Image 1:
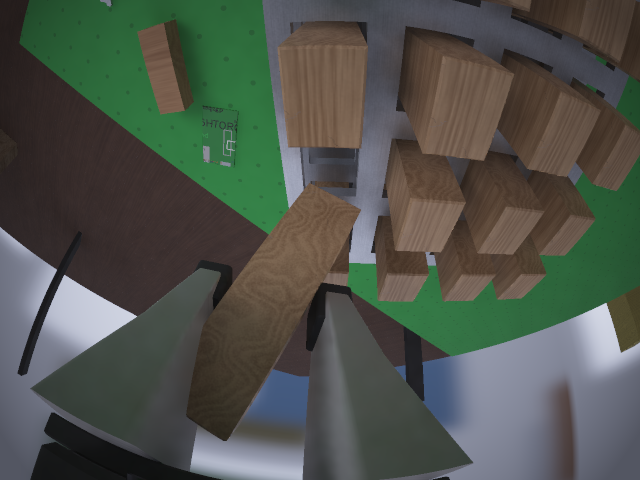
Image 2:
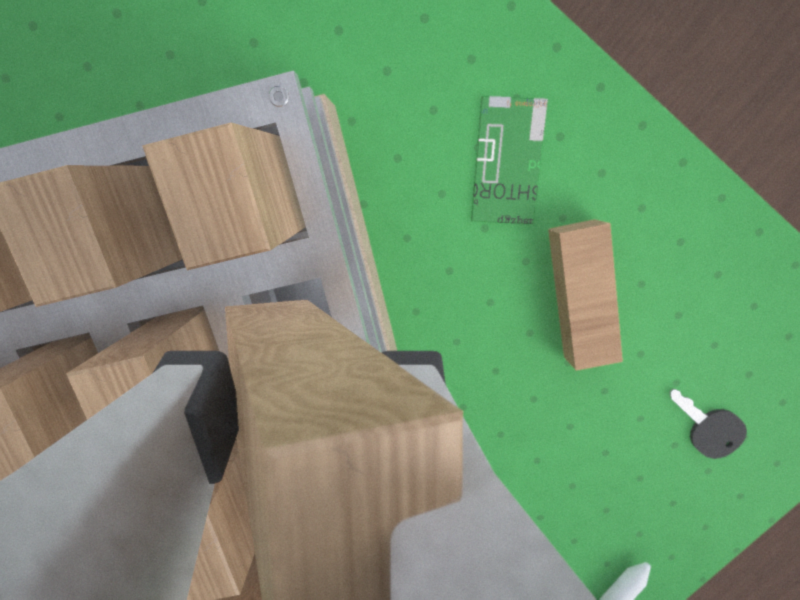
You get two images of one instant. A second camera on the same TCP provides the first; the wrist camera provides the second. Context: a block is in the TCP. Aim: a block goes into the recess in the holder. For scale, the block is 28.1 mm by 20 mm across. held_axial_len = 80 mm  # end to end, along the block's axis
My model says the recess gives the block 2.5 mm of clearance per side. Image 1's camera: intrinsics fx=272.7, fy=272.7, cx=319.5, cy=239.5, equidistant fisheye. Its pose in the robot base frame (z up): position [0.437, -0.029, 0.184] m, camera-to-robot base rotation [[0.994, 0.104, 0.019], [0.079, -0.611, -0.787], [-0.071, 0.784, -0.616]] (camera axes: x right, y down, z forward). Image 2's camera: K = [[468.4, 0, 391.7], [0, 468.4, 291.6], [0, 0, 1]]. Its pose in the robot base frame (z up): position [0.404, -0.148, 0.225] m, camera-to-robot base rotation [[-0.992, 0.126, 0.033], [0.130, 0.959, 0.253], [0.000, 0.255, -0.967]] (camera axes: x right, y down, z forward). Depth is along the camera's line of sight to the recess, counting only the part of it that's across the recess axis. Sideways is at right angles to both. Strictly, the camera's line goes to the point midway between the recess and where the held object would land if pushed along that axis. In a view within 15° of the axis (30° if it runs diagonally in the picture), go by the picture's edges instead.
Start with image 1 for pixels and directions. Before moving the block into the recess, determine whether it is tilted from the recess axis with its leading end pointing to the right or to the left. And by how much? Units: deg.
right, 23°
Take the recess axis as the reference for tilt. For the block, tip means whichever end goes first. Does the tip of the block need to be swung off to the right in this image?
No.
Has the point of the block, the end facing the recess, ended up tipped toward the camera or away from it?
Toward the camera
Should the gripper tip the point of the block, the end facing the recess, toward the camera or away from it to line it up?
Away from it
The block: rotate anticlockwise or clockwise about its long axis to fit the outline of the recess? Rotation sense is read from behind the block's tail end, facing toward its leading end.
anticlockwise
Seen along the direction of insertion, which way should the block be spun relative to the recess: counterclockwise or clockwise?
It should be spun counterclockwise.
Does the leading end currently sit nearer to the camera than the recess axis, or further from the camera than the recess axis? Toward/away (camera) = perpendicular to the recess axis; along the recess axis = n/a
further
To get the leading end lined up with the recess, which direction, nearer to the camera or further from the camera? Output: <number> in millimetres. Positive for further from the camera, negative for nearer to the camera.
-4.4
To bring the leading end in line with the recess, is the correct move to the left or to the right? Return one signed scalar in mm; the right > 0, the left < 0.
-0.5
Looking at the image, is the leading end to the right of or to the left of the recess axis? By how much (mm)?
right, 0.5 mm
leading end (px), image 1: (327, 218)
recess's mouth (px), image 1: (329, 167)
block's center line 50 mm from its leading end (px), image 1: (254, 332)
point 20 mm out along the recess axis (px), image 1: (327, 199)
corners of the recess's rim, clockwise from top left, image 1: (298, 135), (361, 136), (356, 196), (304, 194)
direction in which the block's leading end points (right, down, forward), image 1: [0.45, -0.72, 0.53]
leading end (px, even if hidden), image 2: (270, 356)
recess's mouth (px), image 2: (296, 336)
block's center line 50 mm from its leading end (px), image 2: (312, 438)
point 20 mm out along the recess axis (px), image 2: (281, 362)
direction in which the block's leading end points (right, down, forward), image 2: [-0.37, -0.13, 0.92]
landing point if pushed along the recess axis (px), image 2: (291, 323)
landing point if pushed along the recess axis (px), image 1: (330, 175)
